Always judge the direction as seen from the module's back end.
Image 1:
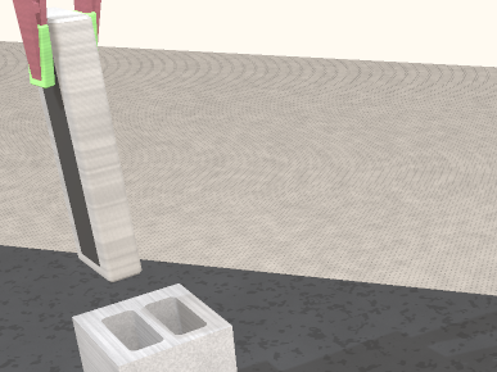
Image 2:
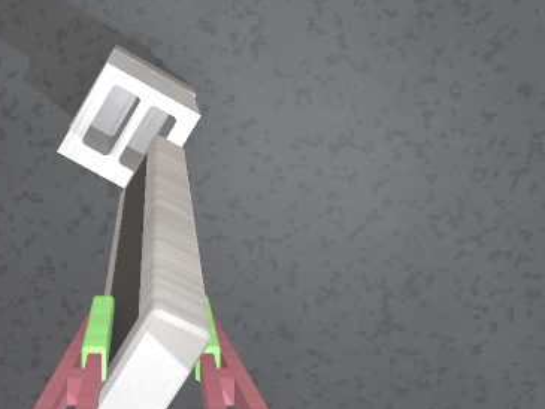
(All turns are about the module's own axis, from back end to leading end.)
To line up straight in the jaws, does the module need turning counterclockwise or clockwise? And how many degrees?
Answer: counterclockwise, 28 deg

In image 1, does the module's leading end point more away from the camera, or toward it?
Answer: away

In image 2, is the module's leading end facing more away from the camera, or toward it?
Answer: away

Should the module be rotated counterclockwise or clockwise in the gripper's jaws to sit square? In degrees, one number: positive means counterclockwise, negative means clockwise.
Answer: +28
